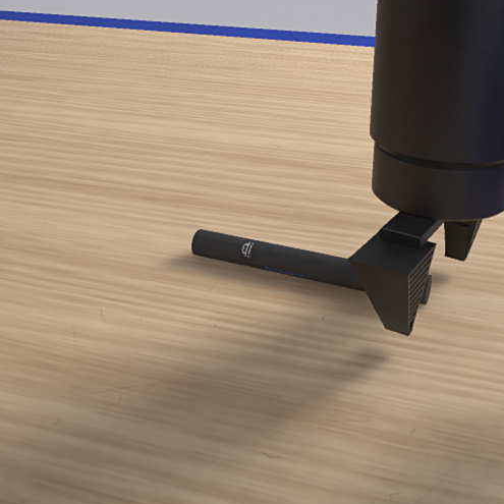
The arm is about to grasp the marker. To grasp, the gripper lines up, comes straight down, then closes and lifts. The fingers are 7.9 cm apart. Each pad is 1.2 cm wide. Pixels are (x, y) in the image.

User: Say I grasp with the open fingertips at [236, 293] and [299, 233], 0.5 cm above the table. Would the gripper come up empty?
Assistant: No
